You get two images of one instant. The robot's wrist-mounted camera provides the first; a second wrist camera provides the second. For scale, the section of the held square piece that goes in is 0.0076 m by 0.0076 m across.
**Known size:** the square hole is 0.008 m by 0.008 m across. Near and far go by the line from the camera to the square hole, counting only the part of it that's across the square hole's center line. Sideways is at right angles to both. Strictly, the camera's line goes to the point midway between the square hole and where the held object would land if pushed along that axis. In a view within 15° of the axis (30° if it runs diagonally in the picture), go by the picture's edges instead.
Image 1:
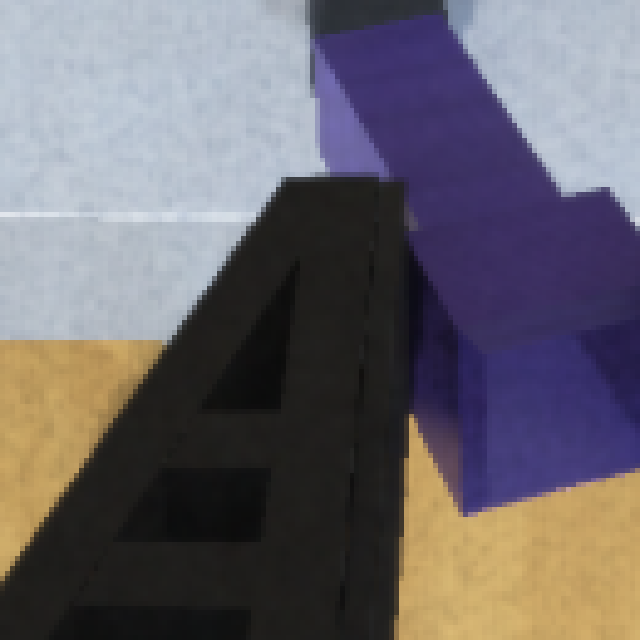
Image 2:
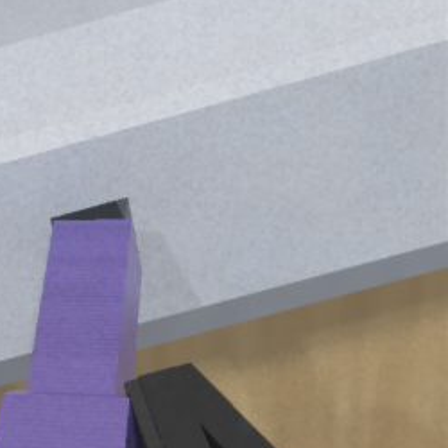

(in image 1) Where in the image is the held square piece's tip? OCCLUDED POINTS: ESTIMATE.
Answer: (379, 83)
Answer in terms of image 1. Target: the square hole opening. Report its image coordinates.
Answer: (378, 40)
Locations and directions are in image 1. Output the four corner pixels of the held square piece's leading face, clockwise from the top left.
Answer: (313, 38), (440, 12), (444, 126), (319, 153)
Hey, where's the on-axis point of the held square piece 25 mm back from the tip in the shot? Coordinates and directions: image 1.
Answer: (539, 350)
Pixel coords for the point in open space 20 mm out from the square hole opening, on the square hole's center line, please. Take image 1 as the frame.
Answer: (355, 268)
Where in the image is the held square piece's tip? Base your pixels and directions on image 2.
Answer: (98, 246)
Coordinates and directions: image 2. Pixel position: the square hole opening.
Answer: (95, 235)
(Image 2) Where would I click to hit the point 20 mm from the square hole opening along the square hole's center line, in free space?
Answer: (155, 390)
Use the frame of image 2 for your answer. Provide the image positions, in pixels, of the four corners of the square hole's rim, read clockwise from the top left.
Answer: (50, 218), (128, 196), (138, 253), (63, 273)
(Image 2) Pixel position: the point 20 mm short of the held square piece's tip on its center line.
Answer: (76, 422)
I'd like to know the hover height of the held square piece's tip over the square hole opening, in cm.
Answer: 0.26 cm
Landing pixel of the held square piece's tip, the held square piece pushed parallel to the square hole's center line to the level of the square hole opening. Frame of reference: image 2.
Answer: (91, 228)
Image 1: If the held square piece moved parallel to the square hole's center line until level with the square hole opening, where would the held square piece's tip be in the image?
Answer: (382, 57)
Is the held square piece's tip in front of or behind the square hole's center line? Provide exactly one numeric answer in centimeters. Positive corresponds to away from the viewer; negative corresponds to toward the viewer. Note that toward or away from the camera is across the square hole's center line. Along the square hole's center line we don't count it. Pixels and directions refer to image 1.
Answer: +0.11
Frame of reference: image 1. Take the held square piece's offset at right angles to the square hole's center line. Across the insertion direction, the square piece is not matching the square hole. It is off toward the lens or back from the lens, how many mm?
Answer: Back from the lens, 1.1 mm.
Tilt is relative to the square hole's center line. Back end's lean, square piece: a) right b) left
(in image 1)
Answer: a
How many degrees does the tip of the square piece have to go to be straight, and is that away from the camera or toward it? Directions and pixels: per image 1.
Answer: 5°, toward the camera
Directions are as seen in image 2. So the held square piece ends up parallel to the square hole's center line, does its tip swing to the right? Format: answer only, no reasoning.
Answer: No
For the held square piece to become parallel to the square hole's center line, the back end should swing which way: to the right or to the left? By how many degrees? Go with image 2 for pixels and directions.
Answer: Right, 21 deg
